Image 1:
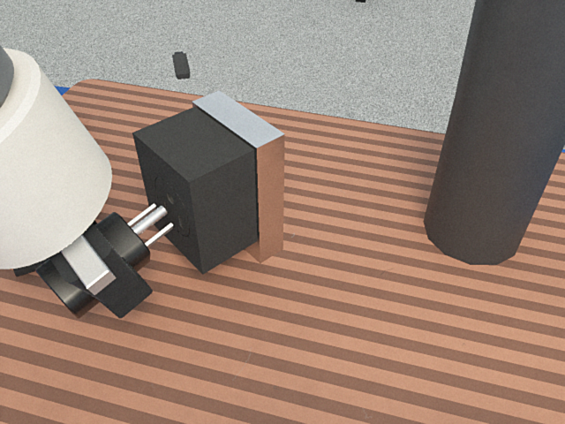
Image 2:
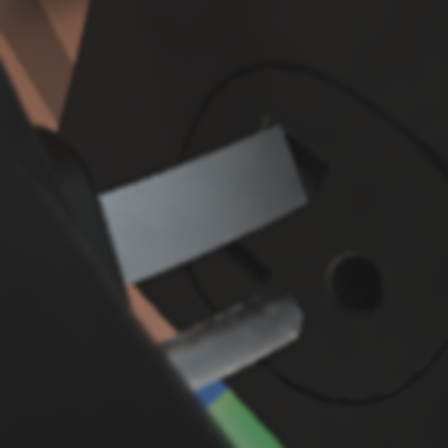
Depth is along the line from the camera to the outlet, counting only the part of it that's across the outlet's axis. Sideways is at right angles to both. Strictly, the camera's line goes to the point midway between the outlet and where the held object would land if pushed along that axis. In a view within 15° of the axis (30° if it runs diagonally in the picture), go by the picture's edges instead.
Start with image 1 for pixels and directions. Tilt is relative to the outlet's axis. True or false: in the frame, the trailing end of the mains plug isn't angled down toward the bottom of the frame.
False
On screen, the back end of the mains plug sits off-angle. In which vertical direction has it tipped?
Down
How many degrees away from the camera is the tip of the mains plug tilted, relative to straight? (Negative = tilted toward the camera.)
-5.2°
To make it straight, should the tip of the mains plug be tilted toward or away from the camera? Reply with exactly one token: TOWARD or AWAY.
AWAY
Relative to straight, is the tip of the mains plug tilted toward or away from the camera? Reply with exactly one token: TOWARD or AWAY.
TOWARD
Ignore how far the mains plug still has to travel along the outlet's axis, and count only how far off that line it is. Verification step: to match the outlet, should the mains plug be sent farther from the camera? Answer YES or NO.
NO
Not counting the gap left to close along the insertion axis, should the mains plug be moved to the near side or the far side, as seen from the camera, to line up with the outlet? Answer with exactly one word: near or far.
near
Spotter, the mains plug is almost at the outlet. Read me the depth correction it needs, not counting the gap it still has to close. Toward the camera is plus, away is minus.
+2.0 mm
